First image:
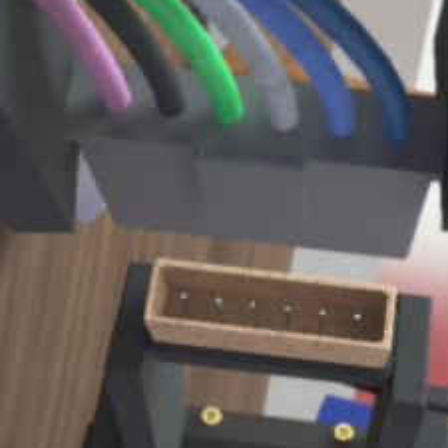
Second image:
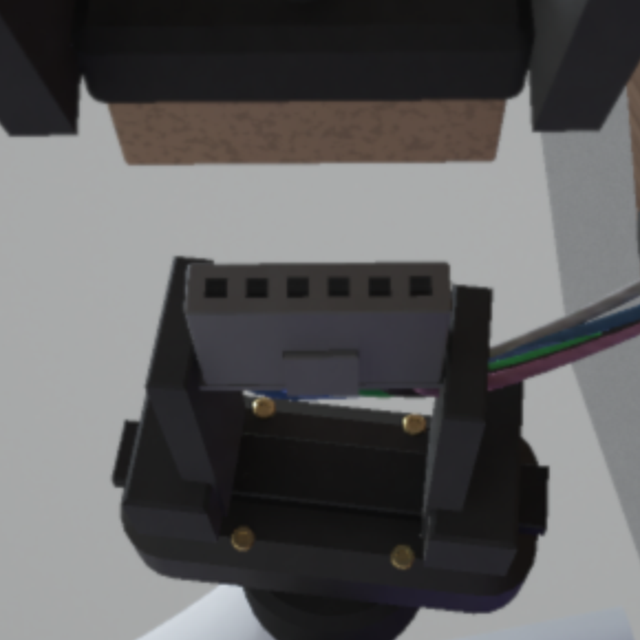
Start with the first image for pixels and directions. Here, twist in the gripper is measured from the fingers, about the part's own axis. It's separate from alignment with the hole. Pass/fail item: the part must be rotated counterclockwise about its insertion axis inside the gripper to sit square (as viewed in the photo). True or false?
True
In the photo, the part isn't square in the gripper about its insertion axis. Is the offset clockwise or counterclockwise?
Clockwise
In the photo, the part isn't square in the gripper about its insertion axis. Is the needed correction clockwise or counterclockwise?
Counterclockwise
